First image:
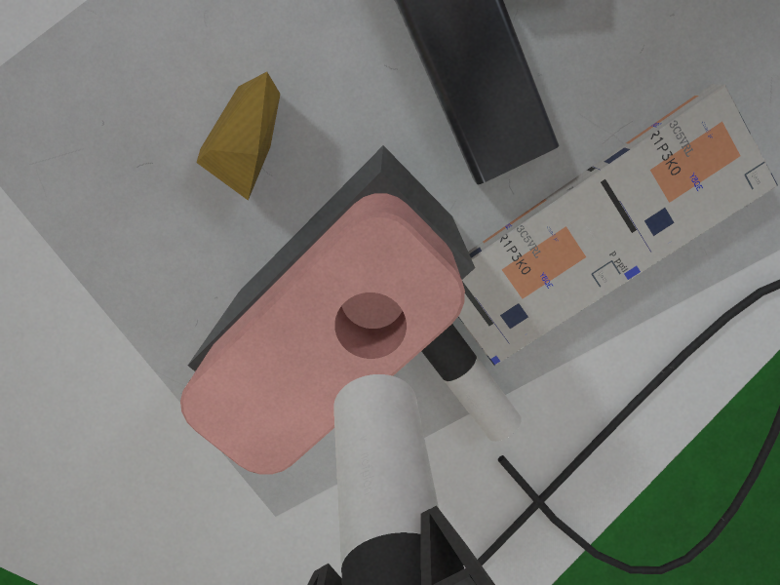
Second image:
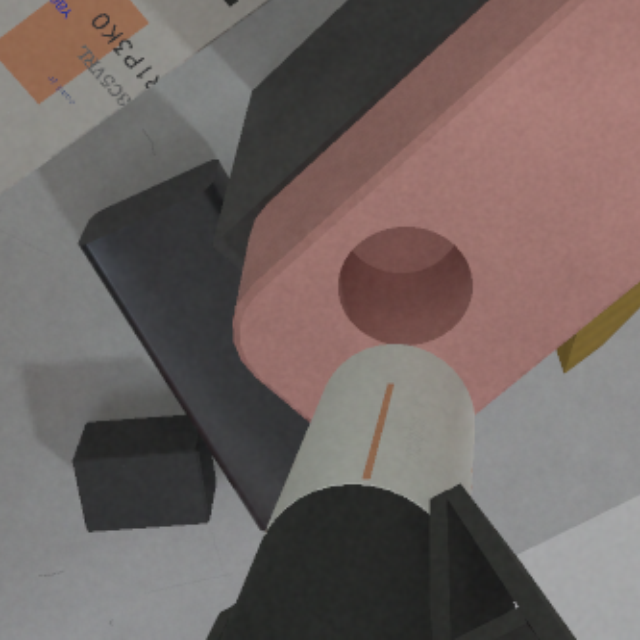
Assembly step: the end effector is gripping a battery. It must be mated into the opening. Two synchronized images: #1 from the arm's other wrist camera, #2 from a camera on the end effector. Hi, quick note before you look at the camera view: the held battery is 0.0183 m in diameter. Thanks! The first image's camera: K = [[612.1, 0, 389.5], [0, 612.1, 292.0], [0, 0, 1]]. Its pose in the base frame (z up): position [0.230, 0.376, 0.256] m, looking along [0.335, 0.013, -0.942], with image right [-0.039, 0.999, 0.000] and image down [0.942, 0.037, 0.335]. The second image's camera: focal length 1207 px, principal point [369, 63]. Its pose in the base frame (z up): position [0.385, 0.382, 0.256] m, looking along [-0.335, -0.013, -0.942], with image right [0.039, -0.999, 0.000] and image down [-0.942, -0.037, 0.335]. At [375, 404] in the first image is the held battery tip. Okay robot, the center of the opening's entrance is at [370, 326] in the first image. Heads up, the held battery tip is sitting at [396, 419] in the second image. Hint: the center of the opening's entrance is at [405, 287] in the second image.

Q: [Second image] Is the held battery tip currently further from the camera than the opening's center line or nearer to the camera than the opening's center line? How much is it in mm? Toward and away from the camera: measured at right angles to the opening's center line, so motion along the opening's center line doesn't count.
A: nearer, 3.5 mm

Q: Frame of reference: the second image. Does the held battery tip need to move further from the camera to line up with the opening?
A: yes

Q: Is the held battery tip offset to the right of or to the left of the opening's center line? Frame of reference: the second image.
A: left

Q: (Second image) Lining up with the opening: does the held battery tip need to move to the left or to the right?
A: right

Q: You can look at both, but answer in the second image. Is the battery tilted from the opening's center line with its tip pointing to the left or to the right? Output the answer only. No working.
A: right

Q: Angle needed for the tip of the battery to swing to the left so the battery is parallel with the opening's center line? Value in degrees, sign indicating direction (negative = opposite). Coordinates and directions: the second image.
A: 6

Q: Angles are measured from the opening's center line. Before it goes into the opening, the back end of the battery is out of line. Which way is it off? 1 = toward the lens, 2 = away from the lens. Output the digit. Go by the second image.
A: 1
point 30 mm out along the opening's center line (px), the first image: [366, 377]
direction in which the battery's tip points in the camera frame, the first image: [-0.11, -0.56, 0.82]
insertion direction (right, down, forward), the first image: [0.00, -0.33, 0.94]
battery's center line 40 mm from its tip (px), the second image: [355, 598]
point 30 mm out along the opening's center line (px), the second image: [412, 412]
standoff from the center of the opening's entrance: 36.2 mm
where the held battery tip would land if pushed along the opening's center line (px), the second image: [391, 266]
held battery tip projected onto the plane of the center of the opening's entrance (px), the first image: [378, 337]
